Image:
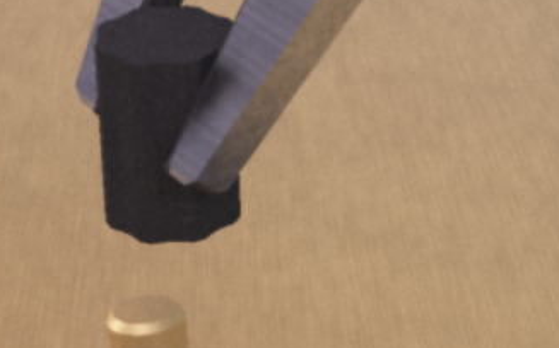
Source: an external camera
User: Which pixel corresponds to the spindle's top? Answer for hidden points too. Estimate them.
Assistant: (145, 309)
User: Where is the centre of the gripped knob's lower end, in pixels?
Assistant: (173, 210)
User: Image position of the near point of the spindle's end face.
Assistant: (146, 323)
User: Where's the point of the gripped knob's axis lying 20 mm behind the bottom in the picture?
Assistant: (166, 60)
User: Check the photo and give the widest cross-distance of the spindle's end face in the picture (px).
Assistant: 65 px
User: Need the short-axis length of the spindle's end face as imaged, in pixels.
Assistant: 28 px
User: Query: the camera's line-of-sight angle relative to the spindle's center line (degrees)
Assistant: 64.3 degrees
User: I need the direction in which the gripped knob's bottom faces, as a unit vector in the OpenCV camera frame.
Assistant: [0.00, 0.92, 0.39]
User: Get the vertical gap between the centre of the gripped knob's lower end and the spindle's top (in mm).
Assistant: 4.7 mm
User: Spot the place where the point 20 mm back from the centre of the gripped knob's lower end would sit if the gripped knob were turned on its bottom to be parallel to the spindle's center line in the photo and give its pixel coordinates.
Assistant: (156, 53)
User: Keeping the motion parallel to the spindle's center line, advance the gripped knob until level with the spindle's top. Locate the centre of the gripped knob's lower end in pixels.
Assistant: (177, 246)
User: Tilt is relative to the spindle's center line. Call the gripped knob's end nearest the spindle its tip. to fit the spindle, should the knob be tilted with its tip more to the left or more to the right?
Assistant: right
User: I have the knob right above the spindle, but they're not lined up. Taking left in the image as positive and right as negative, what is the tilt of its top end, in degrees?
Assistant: -2.8°
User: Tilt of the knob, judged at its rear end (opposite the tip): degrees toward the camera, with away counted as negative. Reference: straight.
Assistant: 6.6°
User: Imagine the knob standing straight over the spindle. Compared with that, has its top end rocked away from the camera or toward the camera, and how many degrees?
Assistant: Toward the camera, 6.6 degrees.
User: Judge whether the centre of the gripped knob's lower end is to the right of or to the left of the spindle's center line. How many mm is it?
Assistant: Right, 4.5 mm
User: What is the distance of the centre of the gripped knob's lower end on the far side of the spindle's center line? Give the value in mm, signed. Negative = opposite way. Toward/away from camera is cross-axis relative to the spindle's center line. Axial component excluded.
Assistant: 16.0
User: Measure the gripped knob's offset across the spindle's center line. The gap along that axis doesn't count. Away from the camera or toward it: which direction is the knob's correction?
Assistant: Toward the camera.
